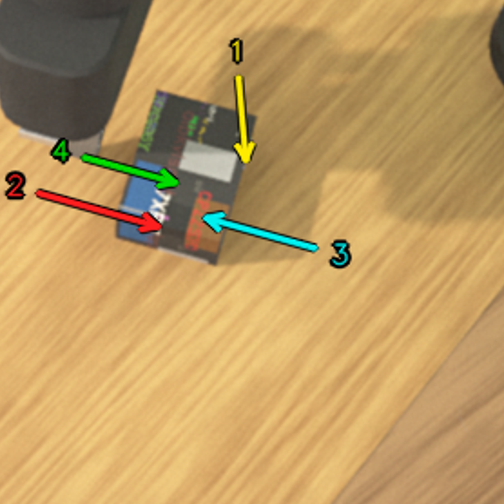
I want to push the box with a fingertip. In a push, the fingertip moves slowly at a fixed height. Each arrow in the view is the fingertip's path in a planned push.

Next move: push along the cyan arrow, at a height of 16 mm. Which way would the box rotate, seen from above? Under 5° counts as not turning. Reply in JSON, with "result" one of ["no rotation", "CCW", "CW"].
{"result": "CW"}
